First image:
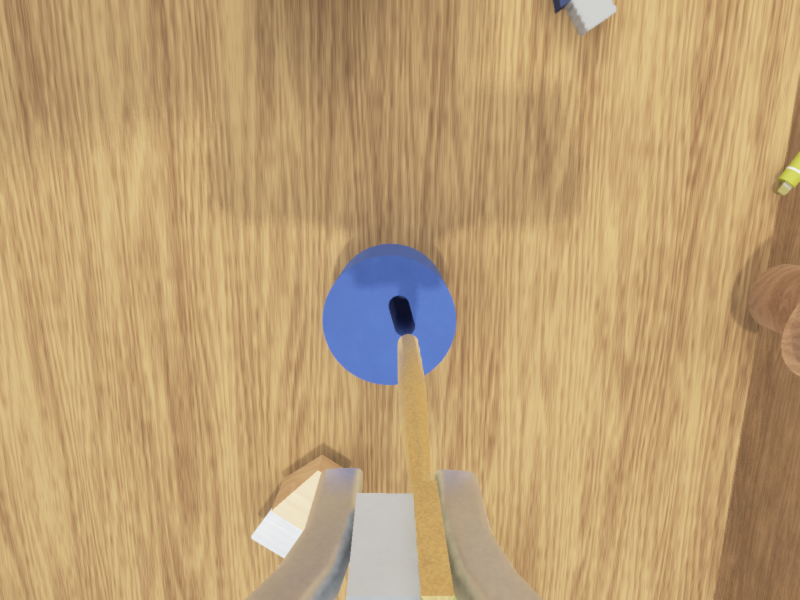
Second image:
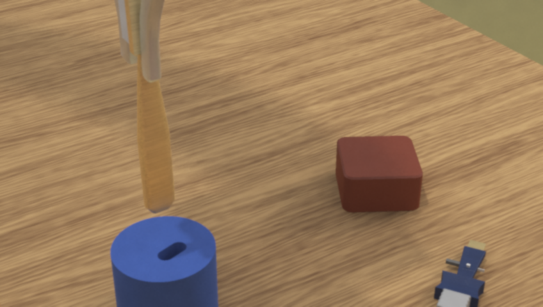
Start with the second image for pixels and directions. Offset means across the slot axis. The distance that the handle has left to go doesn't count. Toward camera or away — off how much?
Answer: 3 mm toward the camera.
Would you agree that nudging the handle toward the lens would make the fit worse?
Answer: Yes
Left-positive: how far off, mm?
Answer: 4 mm
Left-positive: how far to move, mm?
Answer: -4 mm
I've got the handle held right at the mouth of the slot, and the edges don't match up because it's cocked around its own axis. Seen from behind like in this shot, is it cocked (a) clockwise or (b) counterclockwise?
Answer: a
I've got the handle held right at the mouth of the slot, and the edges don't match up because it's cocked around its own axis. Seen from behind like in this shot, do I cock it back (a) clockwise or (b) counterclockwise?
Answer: b
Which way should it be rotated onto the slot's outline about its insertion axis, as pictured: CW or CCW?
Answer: CCW
